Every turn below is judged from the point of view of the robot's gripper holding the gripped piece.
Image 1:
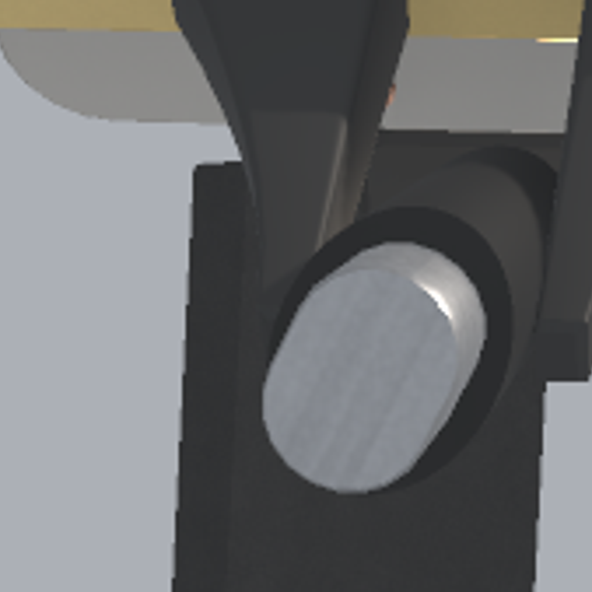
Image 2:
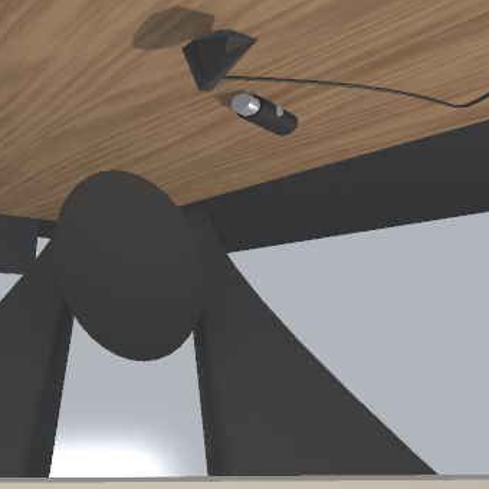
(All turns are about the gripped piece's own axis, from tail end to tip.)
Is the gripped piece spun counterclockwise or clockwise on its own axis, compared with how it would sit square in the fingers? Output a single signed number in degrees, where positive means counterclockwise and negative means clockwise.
+26
